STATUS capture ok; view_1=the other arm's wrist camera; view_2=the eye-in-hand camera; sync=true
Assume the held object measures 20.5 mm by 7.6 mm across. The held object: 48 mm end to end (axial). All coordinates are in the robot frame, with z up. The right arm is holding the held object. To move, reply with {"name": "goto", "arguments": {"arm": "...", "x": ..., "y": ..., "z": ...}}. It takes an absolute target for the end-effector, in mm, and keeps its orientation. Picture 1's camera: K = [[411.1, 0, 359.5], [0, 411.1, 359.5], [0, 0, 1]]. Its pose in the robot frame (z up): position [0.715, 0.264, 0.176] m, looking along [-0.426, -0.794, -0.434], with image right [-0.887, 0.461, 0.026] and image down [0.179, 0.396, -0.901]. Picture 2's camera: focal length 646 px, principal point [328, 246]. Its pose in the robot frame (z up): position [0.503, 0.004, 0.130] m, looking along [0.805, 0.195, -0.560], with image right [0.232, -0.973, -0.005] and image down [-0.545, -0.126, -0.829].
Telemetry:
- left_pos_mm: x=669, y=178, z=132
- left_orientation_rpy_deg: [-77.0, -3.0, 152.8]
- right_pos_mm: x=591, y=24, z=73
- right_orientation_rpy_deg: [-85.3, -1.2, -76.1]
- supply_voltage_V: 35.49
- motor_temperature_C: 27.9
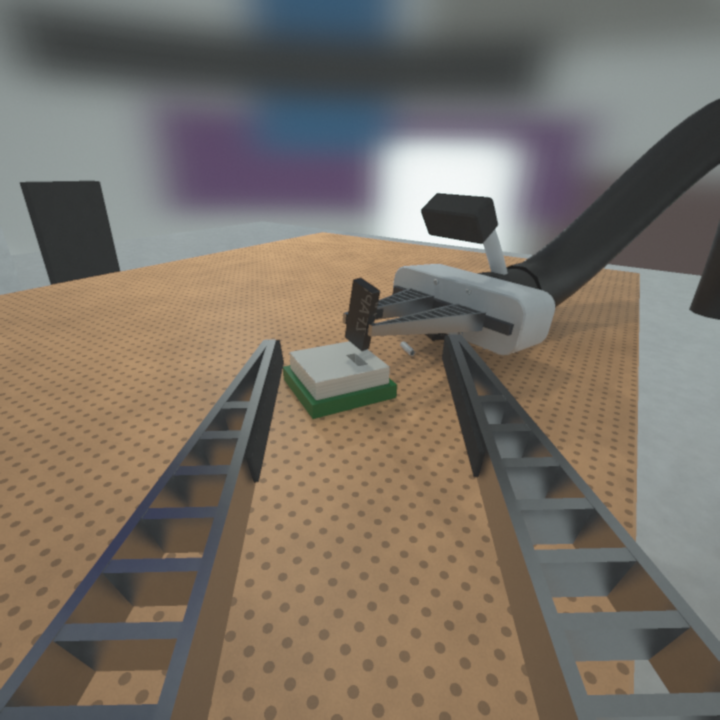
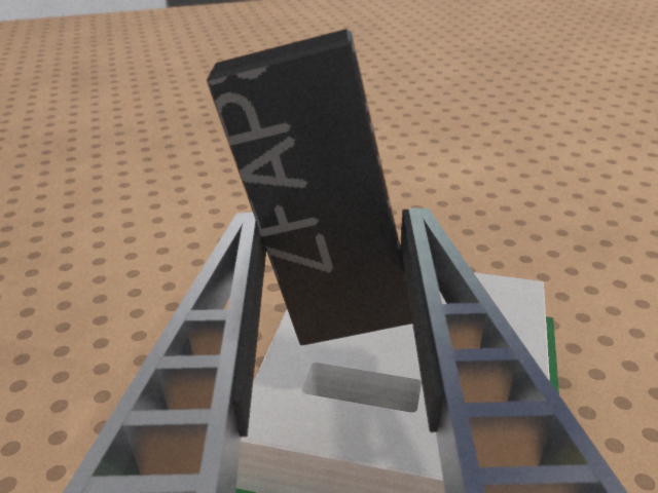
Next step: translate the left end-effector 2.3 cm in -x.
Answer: {"name": "goto", "arguments": {"arm": "left", "x": 646, "y": 178, "z": 132}}
